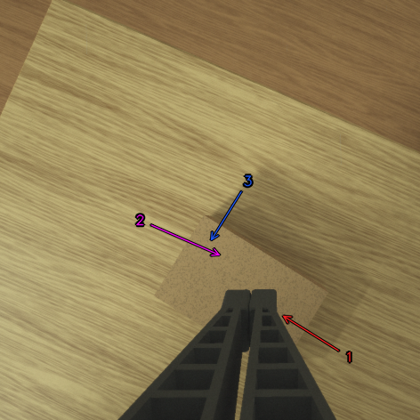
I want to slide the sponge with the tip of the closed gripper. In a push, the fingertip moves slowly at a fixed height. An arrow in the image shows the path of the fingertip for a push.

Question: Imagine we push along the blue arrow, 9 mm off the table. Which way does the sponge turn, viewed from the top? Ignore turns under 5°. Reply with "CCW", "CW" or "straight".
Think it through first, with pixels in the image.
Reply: The push goes from (241, 191) to (211, 239).
In the image, it goes mostly down.
The center of mass is at (242, 290).
The push's line passes left of the center of mass.
Pushing down, left of the center of mass, turns it counterclockwise.
Answer: CCW
